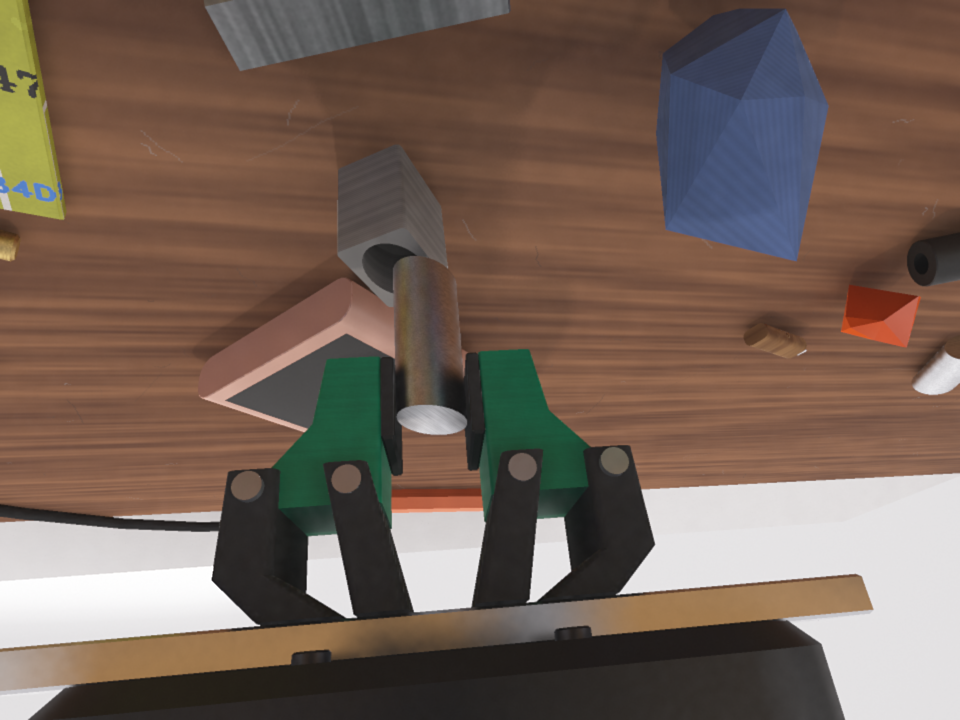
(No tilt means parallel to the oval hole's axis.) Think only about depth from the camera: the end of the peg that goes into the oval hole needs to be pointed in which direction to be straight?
Away from the camera

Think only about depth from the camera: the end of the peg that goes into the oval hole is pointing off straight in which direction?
Toward the camera

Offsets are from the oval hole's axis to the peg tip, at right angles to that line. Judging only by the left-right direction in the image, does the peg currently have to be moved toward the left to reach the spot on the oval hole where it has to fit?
Yes

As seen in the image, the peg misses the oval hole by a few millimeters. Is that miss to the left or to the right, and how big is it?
To the right, 5.8 mm

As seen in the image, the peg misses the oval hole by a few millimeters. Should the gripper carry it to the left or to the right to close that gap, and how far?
To the left, 5.8 mm

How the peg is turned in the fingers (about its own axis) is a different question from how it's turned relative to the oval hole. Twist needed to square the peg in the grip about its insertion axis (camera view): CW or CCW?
CW

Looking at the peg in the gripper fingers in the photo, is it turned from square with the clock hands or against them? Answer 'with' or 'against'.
against
